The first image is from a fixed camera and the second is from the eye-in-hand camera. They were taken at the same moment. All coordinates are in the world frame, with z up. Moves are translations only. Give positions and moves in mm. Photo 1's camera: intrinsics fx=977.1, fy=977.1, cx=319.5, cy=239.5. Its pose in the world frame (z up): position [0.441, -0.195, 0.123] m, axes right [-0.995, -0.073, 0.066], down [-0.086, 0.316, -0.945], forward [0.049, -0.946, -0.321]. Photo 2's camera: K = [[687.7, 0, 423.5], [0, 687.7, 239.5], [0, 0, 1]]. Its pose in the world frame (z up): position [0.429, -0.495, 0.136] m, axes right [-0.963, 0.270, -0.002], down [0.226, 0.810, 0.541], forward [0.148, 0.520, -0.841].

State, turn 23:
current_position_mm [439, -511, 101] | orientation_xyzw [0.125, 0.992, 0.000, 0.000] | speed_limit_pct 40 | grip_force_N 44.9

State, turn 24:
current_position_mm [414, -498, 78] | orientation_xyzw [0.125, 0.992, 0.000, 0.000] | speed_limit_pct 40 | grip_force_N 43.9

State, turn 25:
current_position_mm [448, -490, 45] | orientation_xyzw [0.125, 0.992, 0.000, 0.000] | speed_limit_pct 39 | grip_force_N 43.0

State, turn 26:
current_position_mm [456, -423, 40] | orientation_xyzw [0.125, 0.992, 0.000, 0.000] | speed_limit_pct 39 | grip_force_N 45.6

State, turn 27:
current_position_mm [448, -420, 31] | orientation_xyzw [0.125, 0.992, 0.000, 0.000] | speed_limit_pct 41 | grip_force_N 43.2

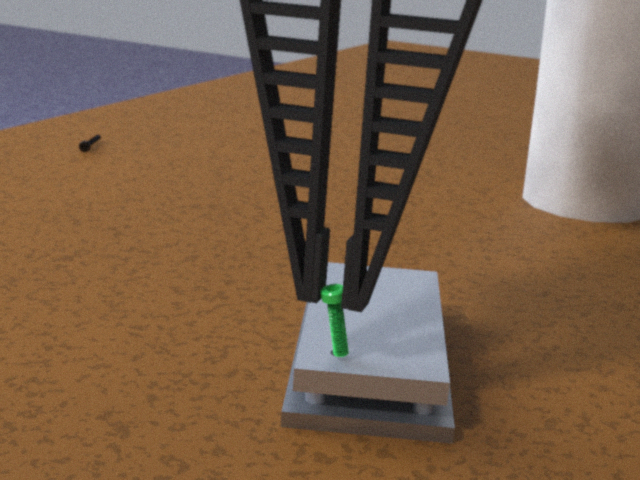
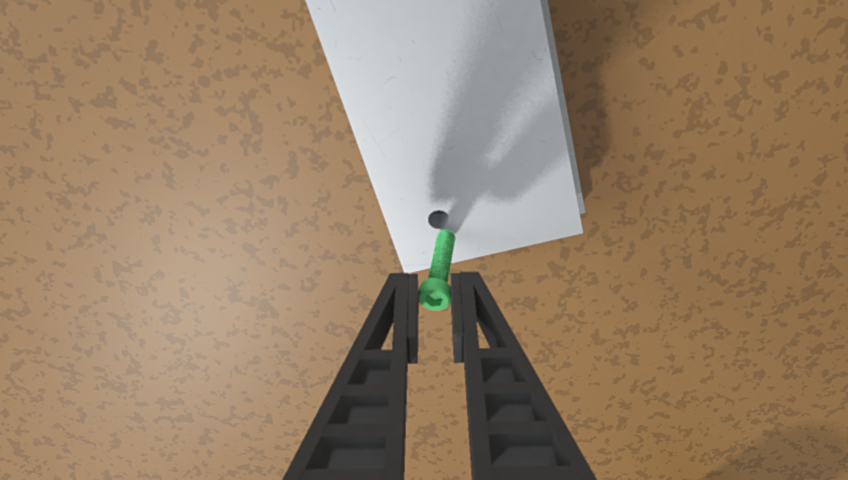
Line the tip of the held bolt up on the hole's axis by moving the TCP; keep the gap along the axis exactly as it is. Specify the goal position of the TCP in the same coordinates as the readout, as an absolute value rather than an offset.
[449, -423, 31]
